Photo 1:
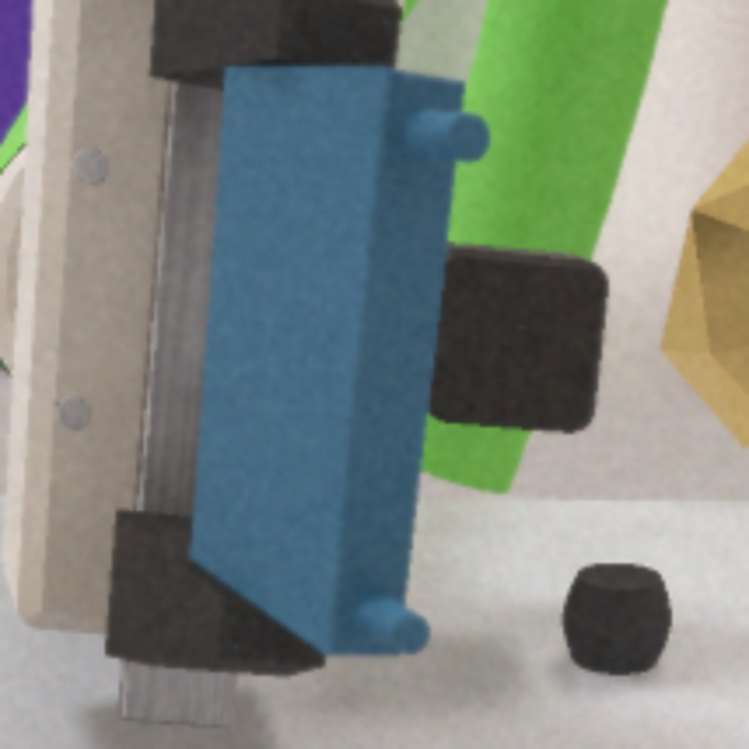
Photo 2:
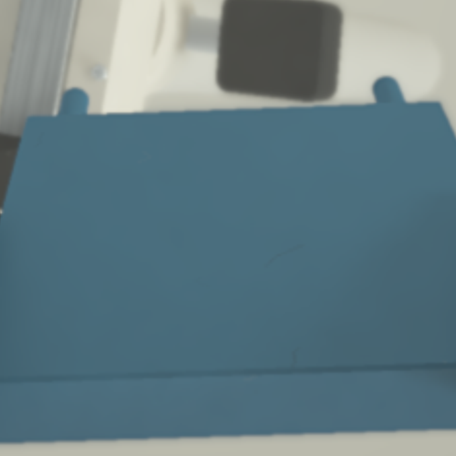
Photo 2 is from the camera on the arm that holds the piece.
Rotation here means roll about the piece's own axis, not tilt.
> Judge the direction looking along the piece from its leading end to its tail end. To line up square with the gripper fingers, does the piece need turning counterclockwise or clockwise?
clockwise

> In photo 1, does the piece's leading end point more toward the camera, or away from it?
toward

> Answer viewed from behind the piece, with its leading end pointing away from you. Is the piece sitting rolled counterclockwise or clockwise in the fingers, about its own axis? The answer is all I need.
clockwise

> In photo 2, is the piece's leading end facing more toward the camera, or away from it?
away

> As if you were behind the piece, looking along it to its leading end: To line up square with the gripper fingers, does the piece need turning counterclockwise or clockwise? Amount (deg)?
counterclockwise, 2°
